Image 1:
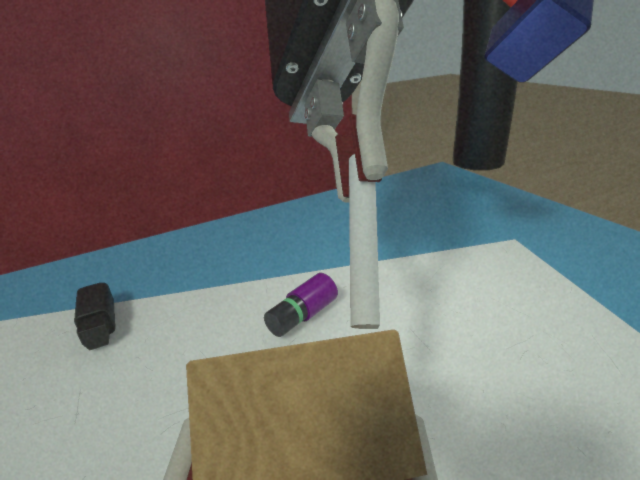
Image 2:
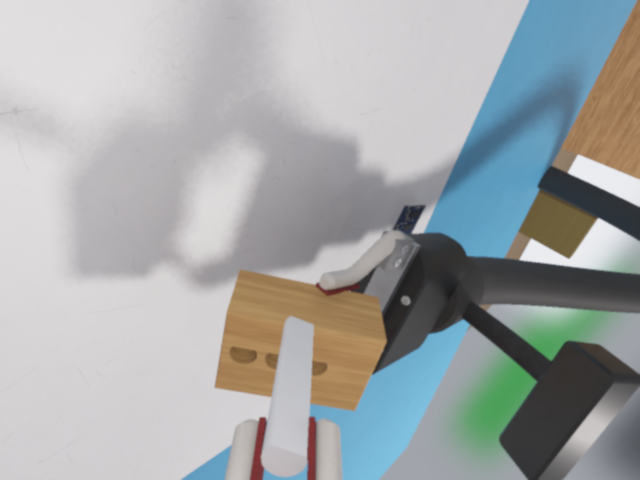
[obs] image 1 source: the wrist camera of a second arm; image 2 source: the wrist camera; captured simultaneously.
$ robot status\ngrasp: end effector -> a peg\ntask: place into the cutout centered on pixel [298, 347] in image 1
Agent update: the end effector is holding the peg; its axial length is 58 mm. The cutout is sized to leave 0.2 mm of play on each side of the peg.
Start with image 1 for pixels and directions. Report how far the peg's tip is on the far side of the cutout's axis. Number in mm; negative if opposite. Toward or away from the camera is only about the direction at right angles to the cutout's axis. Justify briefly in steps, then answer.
Image 1: tip at (368, 326), cutout at (298, 347)
Image 2: tip at (298, 326), cutout at (313, 366)
Let g be the gap along the axis, d the offset away from image 1's camera, and s the offset to the right in image 1
s ≈ 20.9 mm
In image 1 it looks 2.7 mm out along the axis: 1.0 g - 0.03 d = 2.7
In image 2 it looks -5.9 mm across the axis (right is positive): -0.93 d + 0.36 s = -5.9
Solving: g = 3.1 mm, d = 14.4 mm
So: +14.4

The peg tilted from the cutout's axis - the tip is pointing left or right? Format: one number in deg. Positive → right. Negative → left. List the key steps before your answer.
Tip at (368, 326)
30 mm back along its center line: (366, 235)
If it were straight, that would be at (351, 234)
The difference has a component of 15.1 px right
At about 3.04 px/mm, that's 15.1 / 3.04 = 5.0 mm
Its tail end leans asin(5.0 / 30) = 10° that way, so its tip points left
So: -10

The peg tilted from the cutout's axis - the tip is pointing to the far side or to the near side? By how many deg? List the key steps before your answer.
Tip at (368, 326)
30 mm back along its center line: (366, 235)
If it were straight, that would be at (351, 234)
The difference has a component of 1.9 px to the far side
At about 0.88 px/mm, that's 1.9 / 0.88 = 2.2 mm
Its tail end leans asin(2.2 / 30) = 4° that way, so its tip points to the near side
So: 4 deg to the near side

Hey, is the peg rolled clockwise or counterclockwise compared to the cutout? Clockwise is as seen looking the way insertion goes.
Clockwise
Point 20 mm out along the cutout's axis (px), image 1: (288, 274)
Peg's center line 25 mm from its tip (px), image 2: (294, 369)
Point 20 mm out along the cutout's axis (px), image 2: (312, 408)
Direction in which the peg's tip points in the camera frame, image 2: [0.01, -0.35, 0.94]
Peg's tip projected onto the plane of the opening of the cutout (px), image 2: (299, 321)
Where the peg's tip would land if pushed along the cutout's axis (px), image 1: (370, 336)
